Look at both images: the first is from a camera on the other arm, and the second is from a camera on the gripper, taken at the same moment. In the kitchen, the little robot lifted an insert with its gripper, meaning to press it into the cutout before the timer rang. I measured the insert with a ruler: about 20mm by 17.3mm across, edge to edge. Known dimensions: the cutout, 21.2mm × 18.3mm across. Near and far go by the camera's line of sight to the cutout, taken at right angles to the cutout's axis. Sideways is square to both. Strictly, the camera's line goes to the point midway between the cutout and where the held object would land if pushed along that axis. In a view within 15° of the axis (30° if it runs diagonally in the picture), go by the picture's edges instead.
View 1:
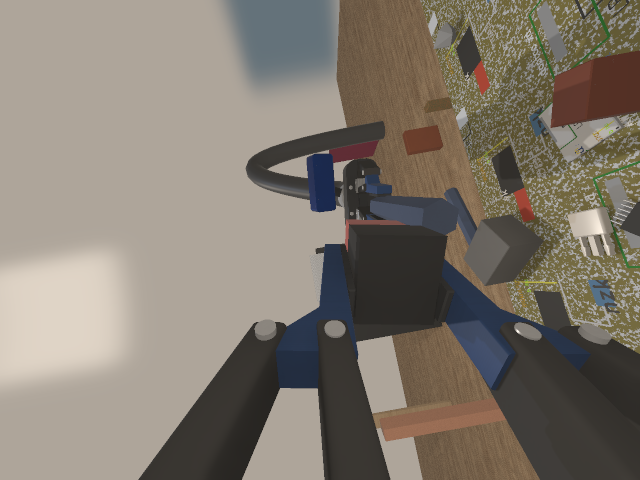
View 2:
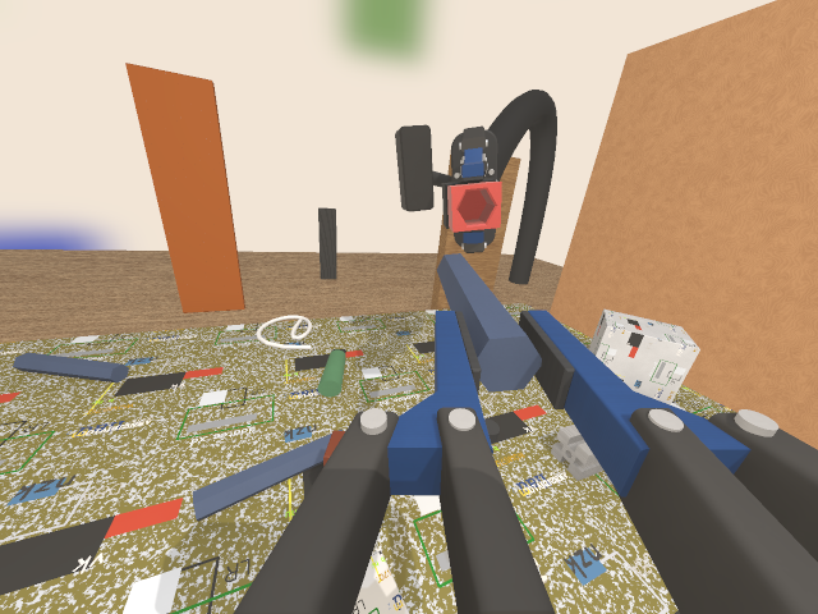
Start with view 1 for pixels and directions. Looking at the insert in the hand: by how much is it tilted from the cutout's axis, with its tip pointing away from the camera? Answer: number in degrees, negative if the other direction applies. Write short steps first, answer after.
Tip at (440, 219)
50 mm back along its center line: (401, 210)
If it were straight, that would be at (403, 209)
The difference has a component of 1.0 px nearer to the camera
At about 1.37 px/mm, that's 1.0 / 1.37 = 0.7 mm
Its tail end leans asin(0.7 / 50) = 1° that way, so its tip points further from the camera
Answer: 1

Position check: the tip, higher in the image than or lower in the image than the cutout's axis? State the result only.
Higher

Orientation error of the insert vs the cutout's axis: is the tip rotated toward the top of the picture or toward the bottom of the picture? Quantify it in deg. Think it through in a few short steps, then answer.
Tip at (440, 219)
50 mm back along its center line: (401, 210)
If it were straight, that would be at (403, 209)
The difference has a component of 2.5 px toward the bottom of the picture
At about 1.48 px/mm, that's 2.5 / 1.48 = 1.7 mm
Its tail end leans asin(1.7 / 50) = 2° that way, so its tip points toward the top of the picture
Answer: Up, 2 degrees

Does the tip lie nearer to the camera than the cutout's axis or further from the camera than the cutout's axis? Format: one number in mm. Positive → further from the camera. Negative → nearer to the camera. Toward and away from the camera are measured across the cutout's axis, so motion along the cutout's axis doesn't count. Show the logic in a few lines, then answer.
View 1: tip at (440, 219), cutout at (369, 247)
View 2: tip at (452, 268), cutout at (476, 207)
Let g be the gap along the axis, d the offset away from view 1's camera, and s the offset downward in view 1
s ≈ -28.6 mm
In view 1 it looks -9.8 mm out along the axis: 0.33 g - 0.87 d - 0.36 s = -9.8
In view 2 it looks 3.4 mm out along the axis: 0.22 g + 0.81 d + 0.54 s = 3.4
Solving: g = 0.3 mm, d = 23.2 mm
Answer: 23.2
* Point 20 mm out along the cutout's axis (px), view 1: (362, 238)
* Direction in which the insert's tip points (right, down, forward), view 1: [0.03, 0.22, -0.97]
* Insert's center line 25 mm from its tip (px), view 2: (459, 280)
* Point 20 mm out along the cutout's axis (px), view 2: (484, 211)
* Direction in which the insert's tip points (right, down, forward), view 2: [-0.01, -0.39, 0.92]
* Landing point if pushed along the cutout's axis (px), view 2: (452, 267)
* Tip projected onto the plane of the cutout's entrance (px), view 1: (440, 219)
